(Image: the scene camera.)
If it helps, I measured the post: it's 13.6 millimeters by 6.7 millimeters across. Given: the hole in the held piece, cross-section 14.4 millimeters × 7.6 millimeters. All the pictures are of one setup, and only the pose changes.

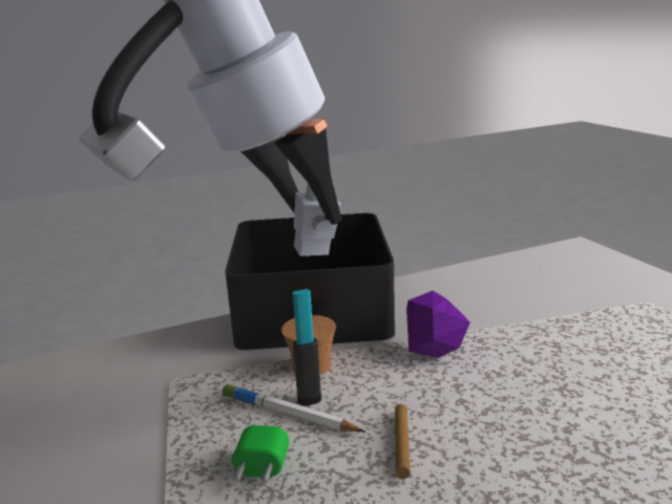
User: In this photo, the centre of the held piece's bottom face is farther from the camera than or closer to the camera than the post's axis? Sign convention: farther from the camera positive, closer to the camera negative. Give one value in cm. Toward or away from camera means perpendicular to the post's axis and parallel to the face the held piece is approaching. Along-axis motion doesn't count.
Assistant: 0.3
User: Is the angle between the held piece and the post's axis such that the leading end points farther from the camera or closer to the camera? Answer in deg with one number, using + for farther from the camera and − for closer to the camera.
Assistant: 8
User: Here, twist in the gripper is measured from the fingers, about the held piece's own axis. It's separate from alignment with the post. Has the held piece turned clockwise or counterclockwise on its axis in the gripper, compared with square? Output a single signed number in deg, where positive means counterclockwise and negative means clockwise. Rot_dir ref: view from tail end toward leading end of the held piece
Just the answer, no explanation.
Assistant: -18
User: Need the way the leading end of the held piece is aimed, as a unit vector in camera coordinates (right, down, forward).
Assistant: [-0.14, 0.88, 0.46]

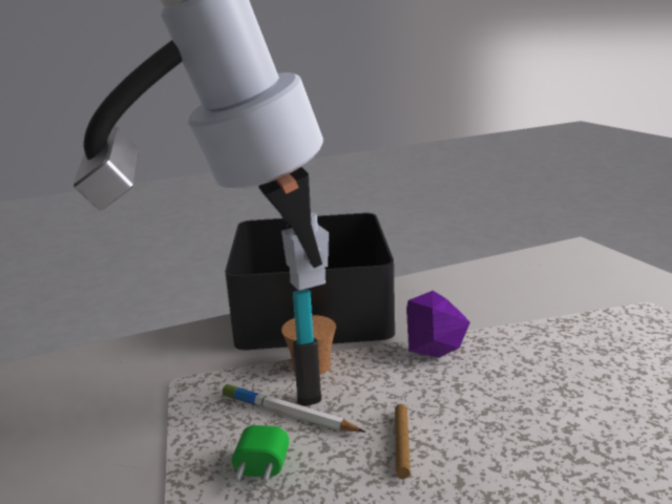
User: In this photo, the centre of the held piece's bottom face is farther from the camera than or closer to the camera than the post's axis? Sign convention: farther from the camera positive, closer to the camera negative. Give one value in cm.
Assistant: 0.3
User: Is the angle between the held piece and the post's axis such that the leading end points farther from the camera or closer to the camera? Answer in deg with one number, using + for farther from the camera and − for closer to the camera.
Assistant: 3
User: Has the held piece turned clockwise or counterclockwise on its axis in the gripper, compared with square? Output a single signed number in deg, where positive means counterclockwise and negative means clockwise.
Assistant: 9
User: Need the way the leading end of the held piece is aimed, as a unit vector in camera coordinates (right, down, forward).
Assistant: [0.03, 0.92, 0.40]

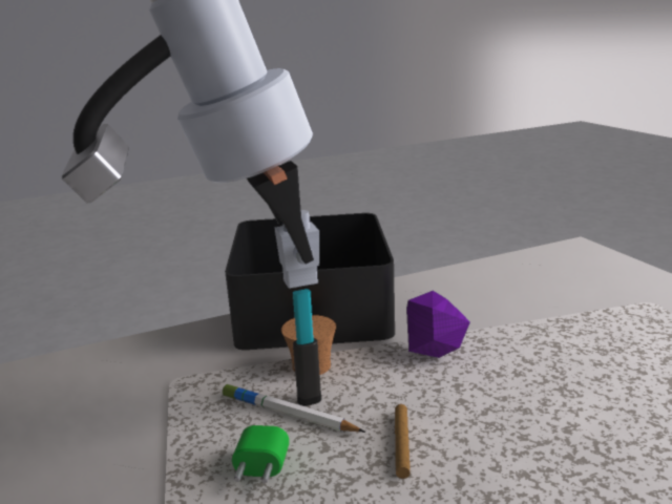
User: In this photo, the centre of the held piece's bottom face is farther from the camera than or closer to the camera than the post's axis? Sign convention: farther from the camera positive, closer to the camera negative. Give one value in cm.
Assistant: 0.0
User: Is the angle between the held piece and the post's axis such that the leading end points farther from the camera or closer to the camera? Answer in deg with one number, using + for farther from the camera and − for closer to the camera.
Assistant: 0
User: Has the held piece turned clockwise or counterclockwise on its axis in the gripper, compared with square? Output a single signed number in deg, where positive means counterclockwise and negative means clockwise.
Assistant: 0
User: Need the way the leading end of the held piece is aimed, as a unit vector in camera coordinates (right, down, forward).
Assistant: [0.05, 0.93, 0.35]

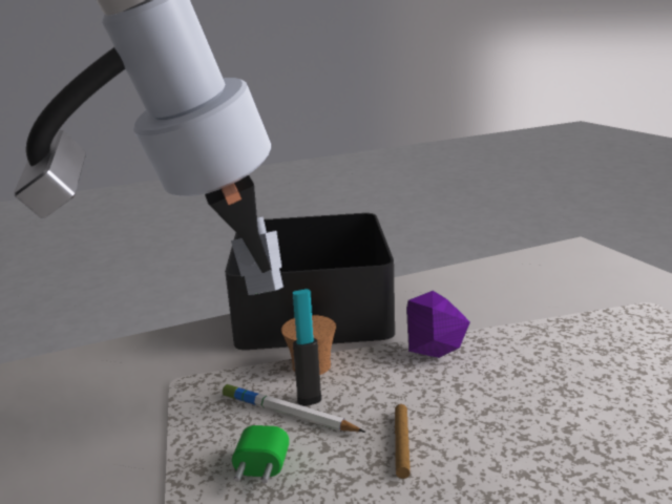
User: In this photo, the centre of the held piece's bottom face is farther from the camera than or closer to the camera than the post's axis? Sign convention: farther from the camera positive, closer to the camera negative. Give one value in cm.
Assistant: -0.4
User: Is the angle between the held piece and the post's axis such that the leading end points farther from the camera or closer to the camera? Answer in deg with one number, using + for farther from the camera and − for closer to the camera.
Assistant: -19
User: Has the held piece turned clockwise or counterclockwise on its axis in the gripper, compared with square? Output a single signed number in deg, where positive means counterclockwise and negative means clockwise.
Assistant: -30
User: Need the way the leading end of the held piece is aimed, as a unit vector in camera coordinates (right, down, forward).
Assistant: [0.21, 0.98, 0.04]

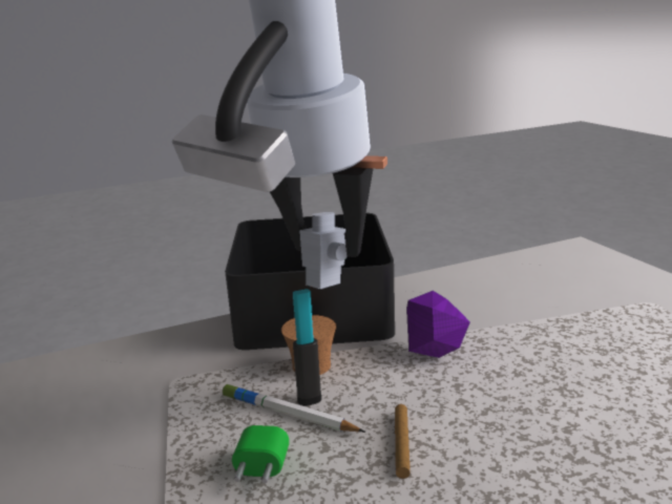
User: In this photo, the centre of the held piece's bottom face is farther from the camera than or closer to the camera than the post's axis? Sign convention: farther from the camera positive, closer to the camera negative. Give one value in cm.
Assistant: 0.4
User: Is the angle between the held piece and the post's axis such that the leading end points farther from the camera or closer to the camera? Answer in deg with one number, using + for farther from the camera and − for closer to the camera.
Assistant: -8
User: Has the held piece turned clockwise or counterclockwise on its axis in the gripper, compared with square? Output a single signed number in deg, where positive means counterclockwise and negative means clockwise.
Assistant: -20
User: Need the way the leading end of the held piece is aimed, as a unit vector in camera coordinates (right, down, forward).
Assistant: [-0.01, 0.98, 0.22]

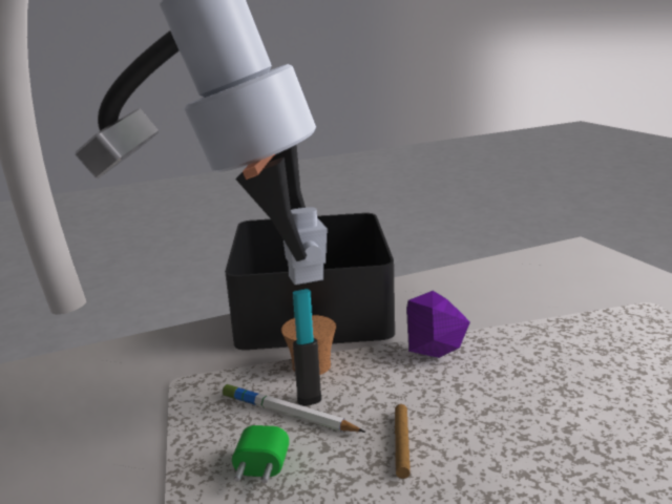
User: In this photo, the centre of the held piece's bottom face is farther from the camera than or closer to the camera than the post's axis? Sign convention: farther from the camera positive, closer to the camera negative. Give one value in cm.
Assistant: 0.1
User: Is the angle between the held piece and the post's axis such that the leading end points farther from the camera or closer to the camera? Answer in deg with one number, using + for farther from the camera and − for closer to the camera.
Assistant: 4
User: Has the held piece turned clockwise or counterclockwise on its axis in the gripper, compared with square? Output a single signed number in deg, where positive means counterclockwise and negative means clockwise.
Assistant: 25
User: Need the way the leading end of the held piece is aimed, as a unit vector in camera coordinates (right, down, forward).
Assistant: [0.02, 0.91, 0.41]

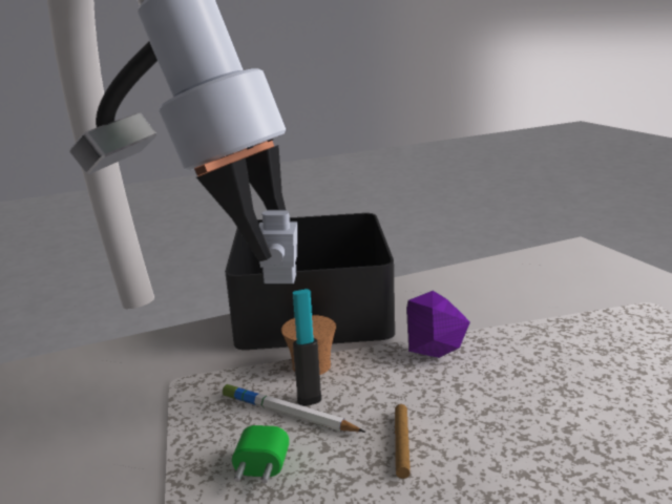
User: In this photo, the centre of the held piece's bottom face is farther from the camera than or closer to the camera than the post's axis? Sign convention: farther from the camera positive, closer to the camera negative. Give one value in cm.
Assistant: 0.9
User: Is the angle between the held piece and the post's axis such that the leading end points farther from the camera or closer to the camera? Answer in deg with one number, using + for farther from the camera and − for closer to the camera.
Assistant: 4
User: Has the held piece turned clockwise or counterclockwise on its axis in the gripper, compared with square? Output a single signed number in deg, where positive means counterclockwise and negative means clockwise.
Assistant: 16
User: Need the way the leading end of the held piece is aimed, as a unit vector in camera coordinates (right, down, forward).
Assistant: [0.03, 0.91, 0.42]

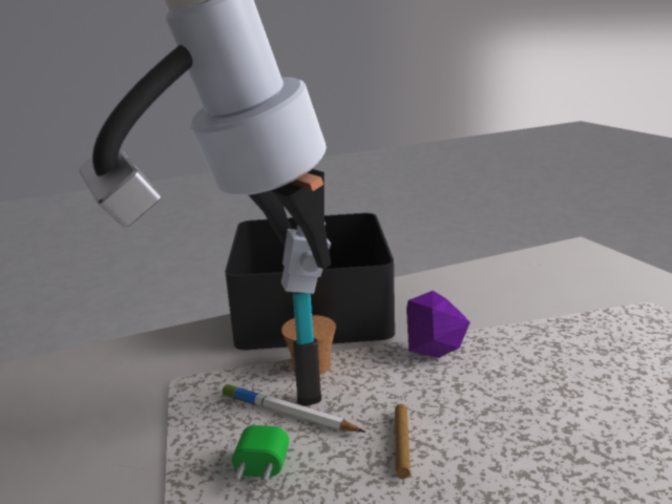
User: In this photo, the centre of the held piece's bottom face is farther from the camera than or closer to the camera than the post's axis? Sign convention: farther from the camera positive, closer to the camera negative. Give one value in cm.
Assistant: -0.1
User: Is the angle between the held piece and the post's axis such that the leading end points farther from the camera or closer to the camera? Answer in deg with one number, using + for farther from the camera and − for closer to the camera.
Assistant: -1
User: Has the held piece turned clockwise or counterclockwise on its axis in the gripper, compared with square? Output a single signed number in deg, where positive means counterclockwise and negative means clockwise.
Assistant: -19
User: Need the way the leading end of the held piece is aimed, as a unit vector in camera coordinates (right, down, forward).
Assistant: [-0.22, 0.92, 0.31]
